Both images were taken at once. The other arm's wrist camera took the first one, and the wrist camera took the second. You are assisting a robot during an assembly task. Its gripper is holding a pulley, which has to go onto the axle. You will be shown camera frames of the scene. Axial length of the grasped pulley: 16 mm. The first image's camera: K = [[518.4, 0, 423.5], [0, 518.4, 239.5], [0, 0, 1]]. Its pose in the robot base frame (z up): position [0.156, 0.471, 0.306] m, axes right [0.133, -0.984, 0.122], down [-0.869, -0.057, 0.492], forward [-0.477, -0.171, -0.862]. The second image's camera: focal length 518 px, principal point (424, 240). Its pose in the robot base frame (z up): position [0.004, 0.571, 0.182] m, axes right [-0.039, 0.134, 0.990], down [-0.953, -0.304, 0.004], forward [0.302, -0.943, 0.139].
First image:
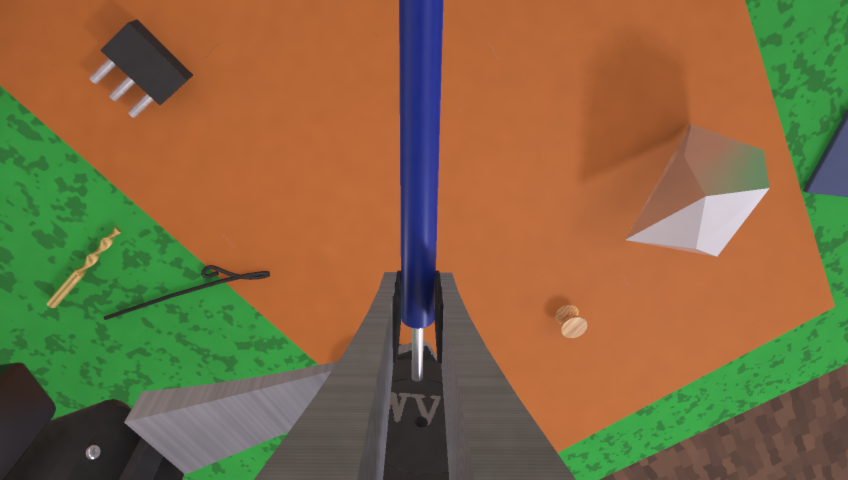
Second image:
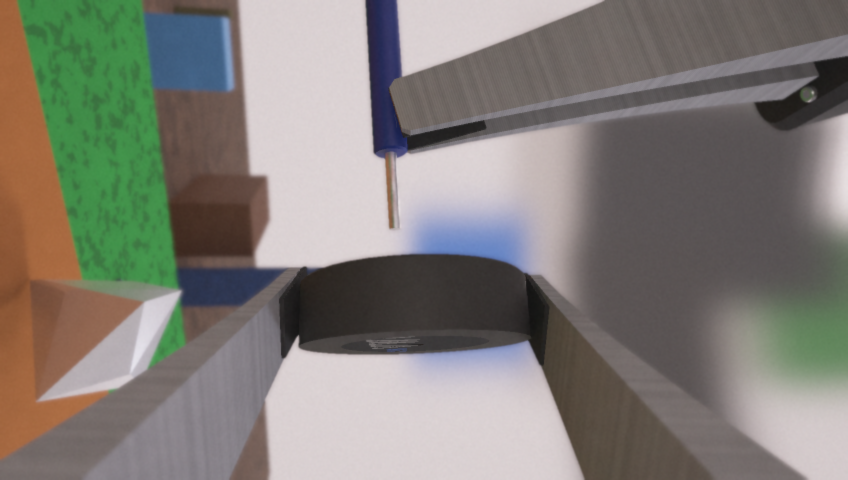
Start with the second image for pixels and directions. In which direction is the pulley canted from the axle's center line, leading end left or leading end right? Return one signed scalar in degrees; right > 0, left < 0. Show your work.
Leading end at (413, 282)
10 mm back along its center line: (414, 321)
If it were straight, that would be at (415, 321)
The difference has a component of 1.2 px left
At about 3.96 px/mm, that's 1.2 / 3.96 = 0.3 mm
Its rear end leans asin(0.3 / 10) = 2° that way, so its leading end points right
Answer: 2

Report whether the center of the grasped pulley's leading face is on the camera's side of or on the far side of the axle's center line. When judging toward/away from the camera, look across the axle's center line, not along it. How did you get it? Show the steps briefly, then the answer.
The second image: leading end at (413, 282), axle at (395, 229)
The first image: leading end at (421, 421), axle at (417, 377)
Let g be the gap along the axis, d the offset away from the second image's camera, and s the offset to the right in the second image
s ≈ 3.8 mm
In the second image it looks 13.8 mm out along the axis: 0.98 g + 0.21 d = 13.8
In the first image it looks 1.3 mm across the axis (right is positive): 1.0 d + 0.01 s = 1.3
Solving: g = 13.8 mm, d = 1.3 mm
Answer: Far side

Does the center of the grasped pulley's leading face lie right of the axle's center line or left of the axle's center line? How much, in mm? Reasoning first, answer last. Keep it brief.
Leading end at (413, 282), axle at (395, 229)
Gap along the axis ≈ 13.9 mm
Pushed straight on, it lands at (409, 229)
Its miss has a component of 14.5 px right
Scale that way ≈ 3.83 px/mm
Offset = 14.5 / 3.83 = 3.8 mm
Answer: 3.8 mm right

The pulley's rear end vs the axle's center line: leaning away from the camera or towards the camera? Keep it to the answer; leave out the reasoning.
Towards

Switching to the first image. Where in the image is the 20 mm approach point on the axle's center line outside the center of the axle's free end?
(416, 426)

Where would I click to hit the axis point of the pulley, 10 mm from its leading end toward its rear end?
(417, 444)

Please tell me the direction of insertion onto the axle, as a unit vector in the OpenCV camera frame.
[0.01, -0.89, -0.45]

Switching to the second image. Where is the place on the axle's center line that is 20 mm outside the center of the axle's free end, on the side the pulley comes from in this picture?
(399, 306)

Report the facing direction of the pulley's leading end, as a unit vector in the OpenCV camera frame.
[-0.04, -0.96, 0.29]

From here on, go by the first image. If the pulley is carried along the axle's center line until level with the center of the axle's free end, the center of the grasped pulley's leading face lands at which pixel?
(421, 386)
